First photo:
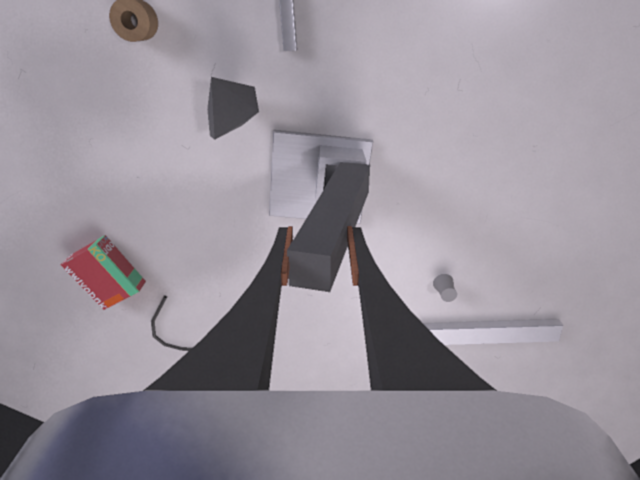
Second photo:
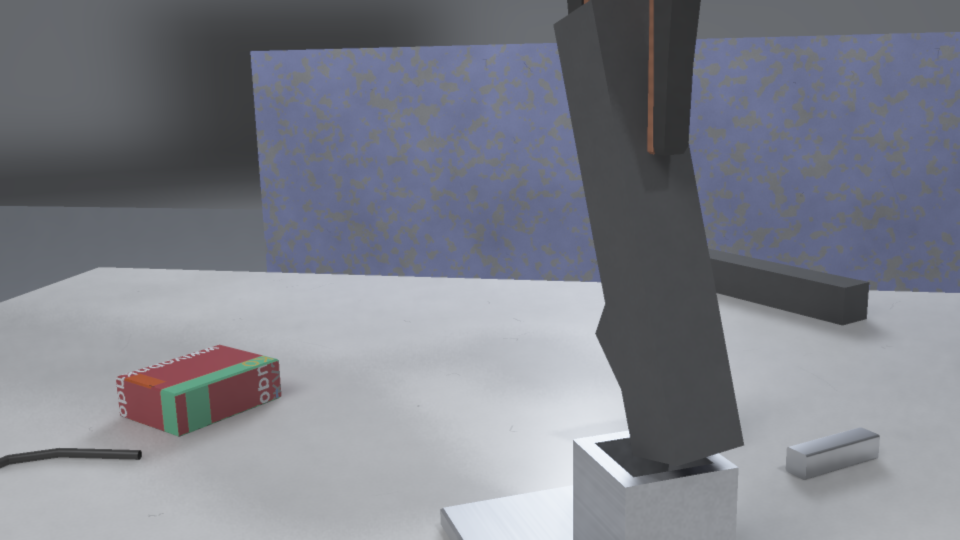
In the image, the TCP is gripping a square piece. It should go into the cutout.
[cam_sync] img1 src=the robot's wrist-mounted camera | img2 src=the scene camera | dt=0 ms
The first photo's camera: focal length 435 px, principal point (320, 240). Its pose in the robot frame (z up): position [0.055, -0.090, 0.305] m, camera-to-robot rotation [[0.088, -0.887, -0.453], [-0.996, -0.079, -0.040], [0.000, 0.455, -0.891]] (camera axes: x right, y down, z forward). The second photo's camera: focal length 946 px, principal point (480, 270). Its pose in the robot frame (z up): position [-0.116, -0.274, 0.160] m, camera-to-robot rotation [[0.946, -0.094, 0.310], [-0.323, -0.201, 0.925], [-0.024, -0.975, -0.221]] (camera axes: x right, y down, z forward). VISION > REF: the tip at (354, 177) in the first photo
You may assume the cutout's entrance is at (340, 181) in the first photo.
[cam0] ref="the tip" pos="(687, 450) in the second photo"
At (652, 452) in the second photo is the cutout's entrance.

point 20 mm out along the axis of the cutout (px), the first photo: (342, 195)
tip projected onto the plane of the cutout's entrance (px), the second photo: (687, 463)
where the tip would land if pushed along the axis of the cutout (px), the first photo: (354, 175)
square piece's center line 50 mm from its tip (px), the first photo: (334, 219)
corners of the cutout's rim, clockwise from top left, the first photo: (325, 164), (359, 167), (354, 198), (322, 195)

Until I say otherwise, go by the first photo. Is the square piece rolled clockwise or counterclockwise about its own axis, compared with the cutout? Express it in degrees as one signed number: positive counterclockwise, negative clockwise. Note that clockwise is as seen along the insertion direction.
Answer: 6

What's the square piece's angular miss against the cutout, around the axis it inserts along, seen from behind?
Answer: 6 degrees counterclockwise
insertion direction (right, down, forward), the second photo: [0.02, 0.98, 0.22]
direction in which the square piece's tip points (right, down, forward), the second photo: [0.18, 0.98, 0.01]

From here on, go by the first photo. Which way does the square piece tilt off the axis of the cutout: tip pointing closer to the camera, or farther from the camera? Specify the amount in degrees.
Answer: closer, 1 deg

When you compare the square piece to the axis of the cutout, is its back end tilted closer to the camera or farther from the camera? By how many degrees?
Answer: farther, 1 deg

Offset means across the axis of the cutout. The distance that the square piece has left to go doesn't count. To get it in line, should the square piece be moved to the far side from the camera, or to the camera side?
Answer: To the far side from the camera, 2.0 mm.
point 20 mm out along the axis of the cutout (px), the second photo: (653, 362)

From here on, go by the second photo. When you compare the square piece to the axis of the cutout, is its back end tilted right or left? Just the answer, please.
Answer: left
